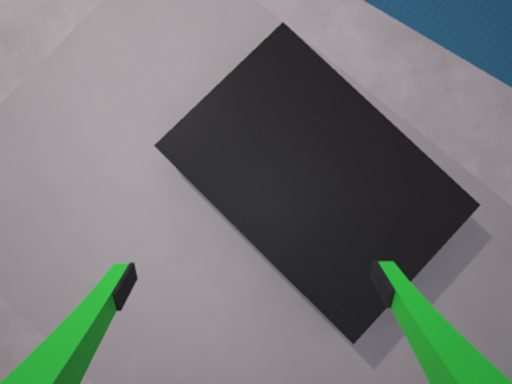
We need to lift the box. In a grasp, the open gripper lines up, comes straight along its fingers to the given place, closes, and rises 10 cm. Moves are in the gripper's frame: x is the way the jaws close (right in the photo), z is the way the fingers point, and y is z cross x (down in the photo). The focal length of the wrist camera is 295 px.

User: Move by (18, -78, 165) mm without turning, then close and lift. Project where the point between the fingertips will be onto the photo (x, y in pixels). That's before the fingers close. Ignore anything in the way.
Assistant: (276, 45)

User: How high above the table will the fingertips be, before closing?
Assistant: 15 mm

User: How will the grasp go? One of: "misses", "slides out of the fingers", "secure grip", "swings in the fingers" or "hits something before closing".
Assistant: slides out of the fingers
